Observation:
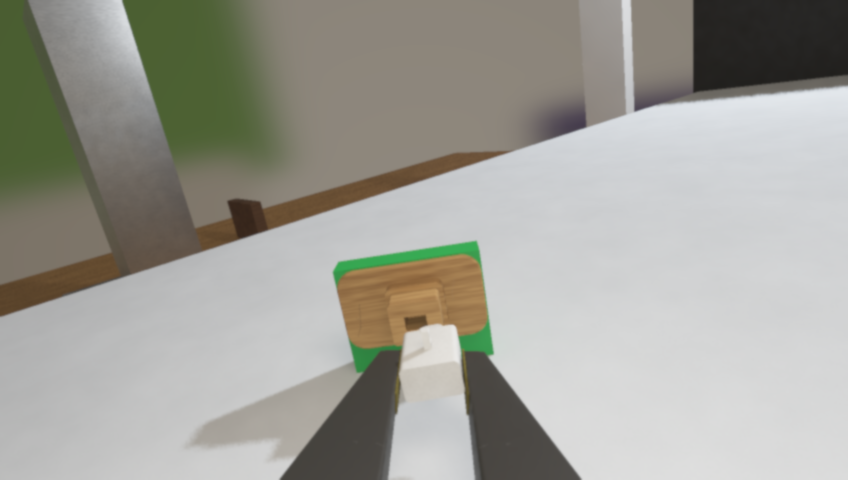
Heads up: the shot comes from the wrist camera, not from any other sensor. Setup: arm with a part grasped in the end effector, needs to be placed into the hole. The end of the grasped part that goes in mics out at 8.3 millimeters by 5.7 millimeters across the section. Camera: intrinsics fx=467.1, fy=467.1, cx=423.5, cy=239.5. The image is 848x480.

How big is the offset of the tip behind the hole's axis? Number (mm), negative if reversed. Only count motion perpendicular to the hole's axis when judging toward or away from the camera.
-1.6

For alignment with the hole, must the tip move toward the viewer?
No

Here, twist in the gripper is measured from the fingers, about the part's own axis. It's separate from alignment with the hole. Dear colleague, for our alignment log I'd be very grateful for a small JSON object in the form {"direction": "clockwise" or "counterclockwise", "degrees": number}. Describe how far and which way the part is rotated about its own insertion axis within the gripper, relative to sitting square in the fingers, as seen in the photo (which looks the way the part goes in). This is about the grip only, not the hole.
{"direction": "counterclockwise", "degrees": 12}

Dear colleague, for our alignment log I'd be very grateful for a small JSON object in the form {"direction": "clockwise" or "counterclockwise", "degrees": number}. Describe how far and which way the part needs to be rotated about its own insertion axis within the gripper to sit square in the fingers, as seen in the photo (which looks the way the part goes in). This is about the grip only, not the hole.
{"direction": "clockwise", "degrees": 12}

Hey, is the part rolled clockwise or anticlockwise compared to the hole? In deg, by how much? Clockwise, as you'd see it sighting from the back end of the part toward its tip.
Anticlockwise, 2°

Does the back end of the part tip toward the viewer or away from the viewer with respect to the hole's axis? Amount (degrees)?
0°
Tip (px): [432, 328]
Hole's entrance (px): [416, 323]
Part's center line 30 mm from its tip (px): [432, 374]
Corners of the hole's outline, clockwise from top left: [403, 317], [425, 314], [428, 328], [406, 331]
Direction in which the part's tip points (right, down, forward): [0.02, -0.30, 0.95]
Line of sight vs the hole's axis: 27°
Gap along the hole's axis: 7.2 mm
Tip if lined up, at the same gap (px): [415, 331]
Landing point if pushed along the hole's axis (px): [432, 320]
